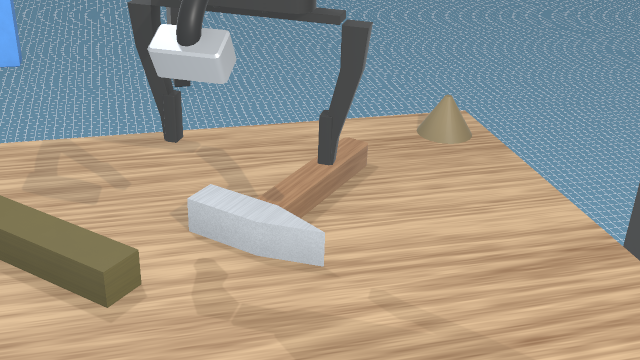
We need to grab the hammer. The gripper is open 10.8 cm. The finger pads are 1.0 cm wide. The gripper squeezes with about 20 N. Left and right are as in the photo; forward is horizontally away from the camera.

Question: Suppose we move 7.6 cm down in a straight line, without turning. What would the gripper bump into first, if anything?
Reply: The hammer
